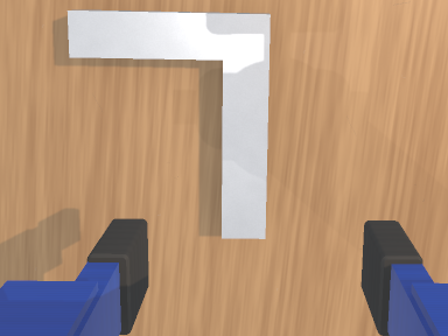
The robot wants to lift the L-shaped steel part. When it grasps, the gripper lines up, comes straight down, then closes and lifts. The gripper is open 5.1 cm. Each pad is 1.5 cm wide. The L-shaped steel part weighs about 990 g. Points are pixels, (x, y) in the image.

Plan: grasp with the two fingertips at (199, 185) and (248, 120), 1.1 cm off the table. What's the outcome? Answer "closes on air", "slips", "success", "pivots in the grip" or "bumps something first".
bumps something first
